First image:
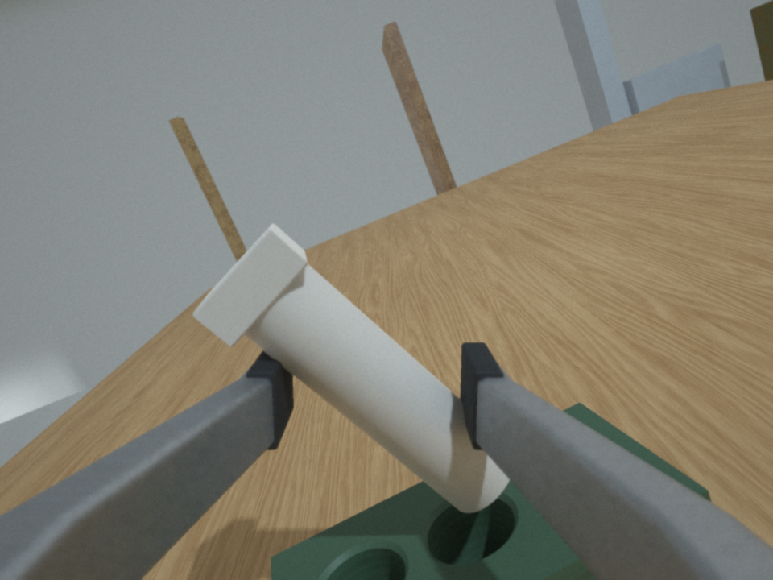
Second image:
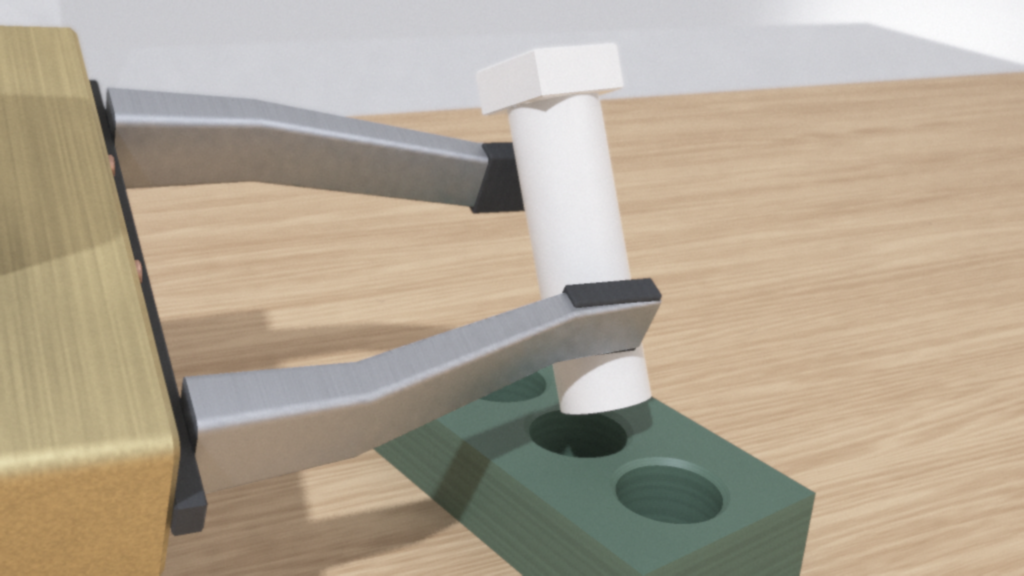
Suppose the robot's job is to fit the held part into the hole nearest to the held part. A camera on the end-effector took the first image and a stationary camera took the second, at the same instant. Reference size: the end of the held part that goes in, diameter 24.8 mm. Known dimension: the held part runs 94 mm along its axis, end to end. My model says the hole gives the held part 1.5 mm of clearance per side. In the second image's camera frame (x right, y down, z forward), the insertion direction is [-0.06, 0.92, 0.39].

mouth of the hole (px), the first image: [468, 524]
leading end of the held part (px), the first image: [482, 474]
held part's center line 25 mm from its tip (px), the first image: [423, 424]
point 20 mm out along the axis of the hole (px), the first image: [444, 469]
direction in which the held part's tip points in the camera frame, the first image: [0.72, 0.65, 0.24]
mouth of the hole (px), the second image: [578, 428]
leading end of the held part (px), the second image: [605, 402]
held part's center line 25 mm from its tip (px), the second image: [589, 311]
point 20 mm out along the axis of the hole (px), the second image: [584, 365]
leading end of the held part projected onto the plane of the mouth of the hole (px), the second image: [601, 444]
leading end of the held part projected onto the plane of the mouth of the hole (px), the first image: [497, 509]

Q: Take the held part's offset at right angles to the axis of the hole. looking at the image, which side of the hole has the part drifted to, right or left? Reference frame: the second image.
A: right

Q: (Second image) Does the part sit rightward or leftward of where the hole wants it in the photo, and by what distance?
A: Rightward, 7 mm

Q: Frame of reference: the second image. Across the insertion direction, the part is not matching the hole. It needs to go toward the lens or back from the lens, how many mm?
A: Back from the lens, 7 mm.

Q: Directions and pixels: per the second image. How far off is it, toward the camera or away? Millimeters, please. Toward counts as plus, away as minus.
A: +7 mm

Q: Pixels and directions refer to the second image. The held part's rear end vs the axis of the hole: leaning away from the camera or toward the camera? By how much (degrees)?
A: 19 deg away

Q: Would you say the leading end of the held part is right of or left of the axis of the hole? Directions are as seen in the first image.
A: right

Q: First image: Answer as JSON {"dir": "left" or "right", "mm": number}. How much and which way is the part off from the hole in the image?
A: {"dir": "right", "mm": 10}
